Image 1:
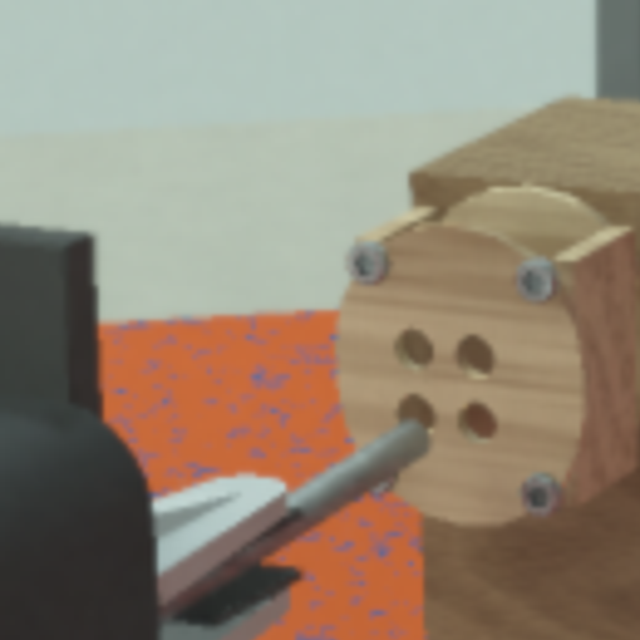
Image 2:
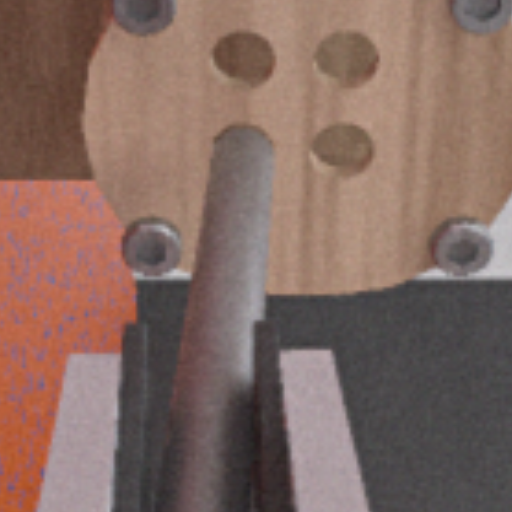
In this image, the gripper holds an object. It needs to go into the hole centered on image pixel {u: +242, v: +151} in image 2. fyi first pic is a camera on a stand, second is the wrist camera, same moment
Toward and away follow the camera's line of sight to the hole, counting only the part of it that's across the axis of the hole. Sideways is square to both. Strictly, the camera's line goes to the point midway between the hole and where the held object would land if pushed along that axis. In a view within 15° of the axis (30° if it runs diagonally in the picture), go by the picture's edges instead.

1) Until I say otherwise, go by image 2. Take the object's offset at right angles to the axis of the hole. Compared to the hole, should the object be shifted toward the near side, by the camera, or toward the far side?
Toward the far side, 4 mm.
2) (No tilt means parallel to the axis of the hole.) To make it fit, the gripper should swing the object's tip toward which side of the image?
Left
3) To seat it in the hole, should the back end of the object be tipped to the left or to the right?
right
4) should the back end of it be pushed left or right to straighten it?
right
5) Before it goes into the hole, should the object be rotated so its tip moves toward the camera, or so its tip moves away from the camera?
It should be rotated so its tip moves toward the camera.
